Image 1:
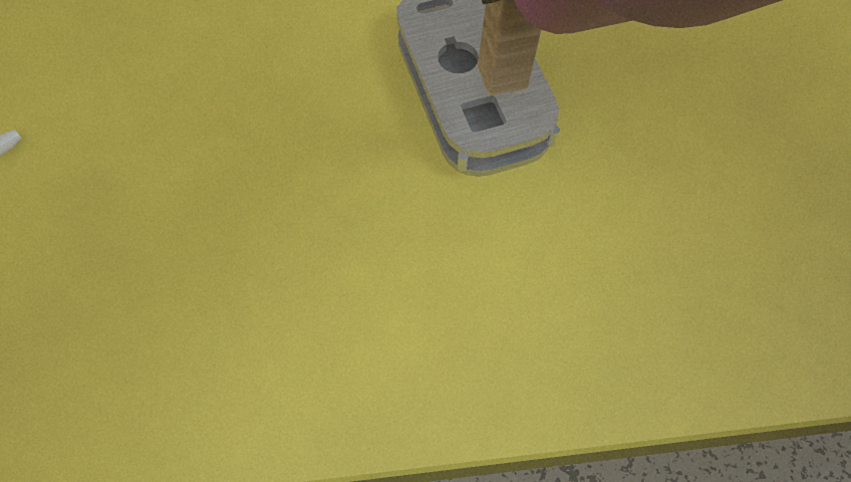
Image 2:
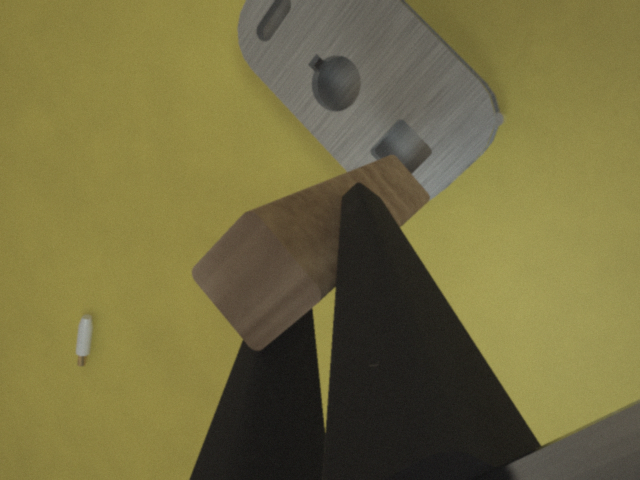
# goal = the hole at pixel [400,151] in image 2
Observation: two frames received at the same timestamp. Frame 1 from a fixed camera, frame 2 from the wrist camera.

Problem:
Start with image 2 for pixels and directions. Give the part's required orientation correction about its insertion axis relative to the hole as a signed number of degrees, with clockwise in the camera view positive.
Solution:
-3°
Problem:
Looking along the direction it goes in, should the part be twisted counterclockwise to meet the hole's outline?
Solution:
Yes.
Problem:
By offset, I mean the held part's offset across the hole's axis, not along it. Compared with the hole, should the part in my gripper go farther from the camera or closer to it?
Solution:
It should go farther from the camera.
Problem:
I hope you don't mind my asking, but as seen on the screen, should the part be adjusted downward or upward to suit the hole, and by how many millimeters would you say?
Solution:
Upward, 12.5 mm
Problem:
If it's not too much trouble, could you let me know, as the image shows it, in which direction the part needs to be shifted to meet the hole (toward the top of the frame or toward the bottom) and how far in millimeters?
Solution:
Toward the top of the frame, 12.5 mm
